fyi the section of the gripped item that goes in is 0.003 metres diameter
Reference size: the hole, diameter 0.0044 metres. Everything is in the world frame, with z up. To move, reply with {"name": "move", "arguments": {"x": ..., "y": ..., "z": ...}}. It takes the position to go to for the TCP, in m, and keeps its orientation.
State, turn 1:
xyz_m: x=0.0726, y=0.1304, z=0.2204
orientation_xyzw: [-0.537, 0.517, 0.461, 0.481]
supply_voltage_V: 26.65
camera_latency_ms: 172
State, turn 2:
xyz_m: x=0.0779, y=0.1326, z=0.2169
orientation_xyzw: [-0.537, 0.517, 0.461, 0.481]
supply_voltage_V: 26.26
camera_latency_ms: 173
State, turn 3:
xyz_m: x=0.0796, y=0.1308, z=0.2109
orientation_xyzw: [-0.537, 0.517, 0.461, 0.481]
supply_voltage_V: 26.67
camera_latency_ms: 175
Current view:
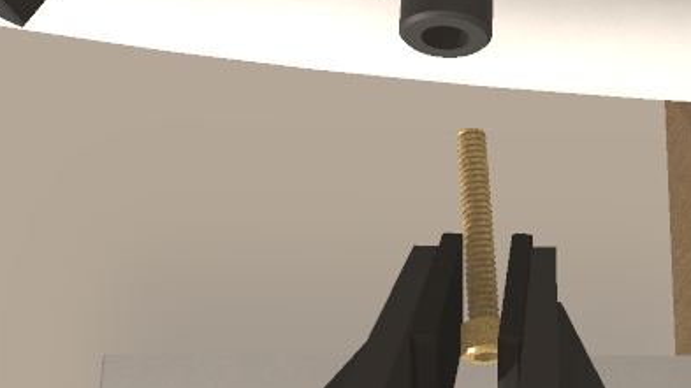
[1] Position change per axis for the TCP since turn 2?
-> x=0.0017, y=-0.0018, z=-0.0060
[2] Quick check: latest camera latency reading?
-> 175 ms
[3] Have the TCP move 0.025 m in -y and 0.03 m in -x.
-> {"name": "move", "arguments": {"x": 0.0496, "y": 0.1058, "z": 0.2109}}
